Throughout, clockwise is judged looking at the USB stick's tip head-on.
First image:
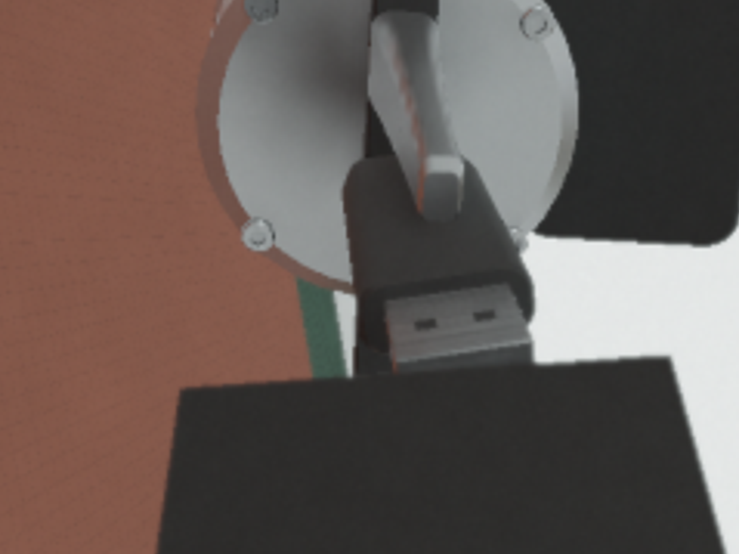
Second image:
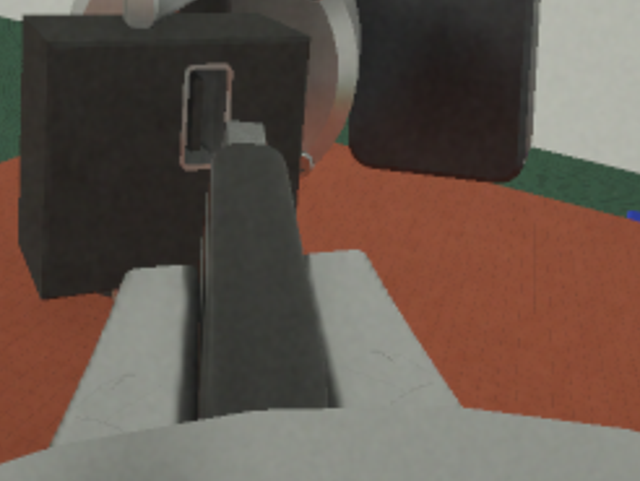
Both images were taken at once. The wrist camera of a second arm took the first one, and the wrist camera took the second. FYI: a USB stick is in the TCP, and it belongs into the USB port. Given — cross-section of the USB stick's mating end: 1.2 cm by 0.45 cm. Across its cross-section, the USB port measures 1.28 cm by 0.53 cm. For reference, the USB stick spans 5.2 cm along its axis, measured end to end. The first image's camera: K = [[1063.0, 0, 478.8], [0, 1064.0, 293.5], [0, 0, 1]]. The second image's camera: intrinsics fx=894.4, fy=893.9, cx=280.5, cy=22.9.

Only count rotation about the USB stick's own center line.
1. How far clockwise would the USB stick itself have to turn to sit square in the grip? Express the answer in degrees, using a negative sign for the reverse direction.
10.4
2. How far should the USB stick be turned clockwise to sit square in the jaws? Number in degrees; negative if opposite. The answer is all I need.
10.4
